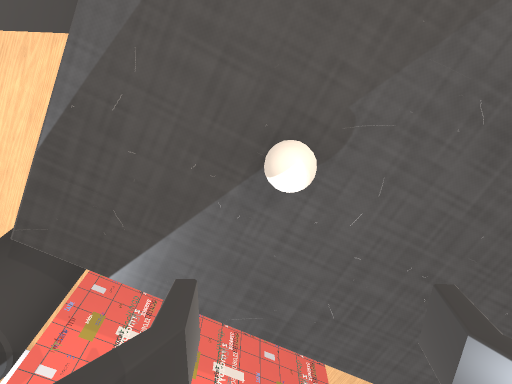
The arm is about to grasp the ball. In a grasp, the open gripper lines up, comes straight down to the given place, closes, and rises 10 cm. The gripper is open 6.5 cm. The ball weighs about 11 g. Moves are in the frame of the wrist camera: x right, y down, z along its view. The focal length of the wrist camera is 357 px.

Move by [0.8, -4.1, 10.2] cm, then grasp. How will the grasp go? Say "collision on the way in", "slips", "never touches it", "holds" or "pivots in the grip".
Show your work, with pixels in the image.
Open fingertips: [241, 180] and [355, 182]
Their height above the table: 3.8 cm
Way in: clear.
Between the pads: nothing. They close 0.6 cm short of it.
Answer: never touches it

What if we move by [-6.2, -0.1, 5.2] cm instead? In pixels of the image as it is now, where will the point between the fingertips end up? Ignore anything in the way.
[149, 269]
